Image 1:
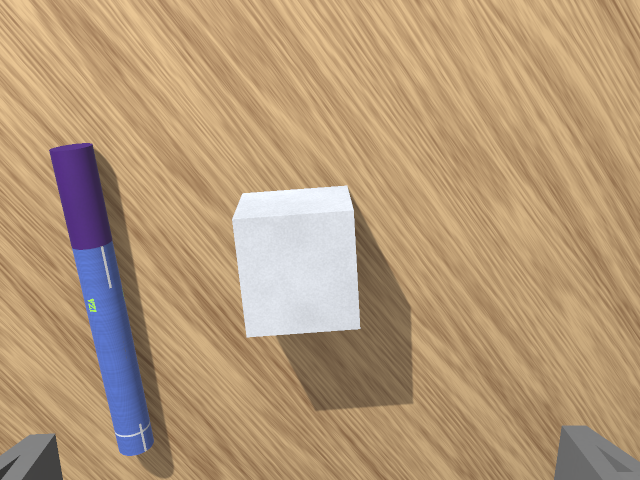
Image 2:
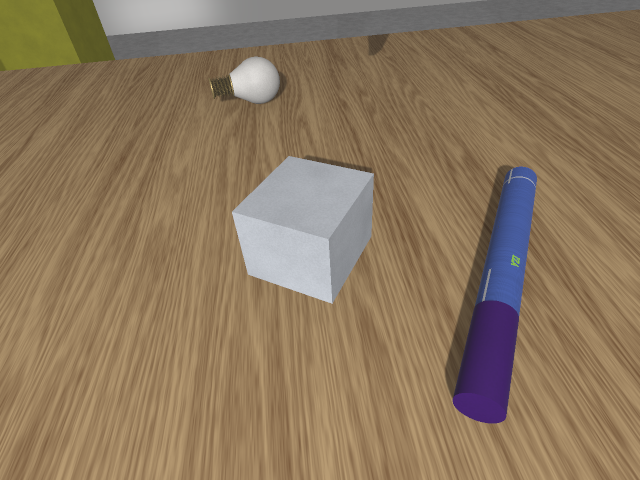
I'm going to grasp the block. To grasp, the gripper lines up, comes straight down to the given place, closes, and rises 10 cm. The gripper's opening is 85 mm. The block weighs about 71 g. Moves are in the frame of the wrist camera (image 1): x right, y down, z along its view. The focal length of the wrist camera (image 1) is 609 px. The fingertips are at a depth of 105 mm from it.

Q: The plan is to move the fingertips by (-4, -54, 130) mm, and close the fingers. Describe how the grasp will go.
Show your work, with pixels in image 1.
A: Open fingertips: (194, 202) and (415, 200)
Their height above the table: 21 mm
Way in: clear.
The fingers overlap it by 16 mm from their tips.
Width at the pads: 43 mm
Once gripped, the pads press on it head-on.
Weight: about 71 g
Center of mass: (298, 258), 22 mm horizontally from the middle of where it's gripped
The pads can hold that.
Answer: It's held firmly, and lifts cleanly.
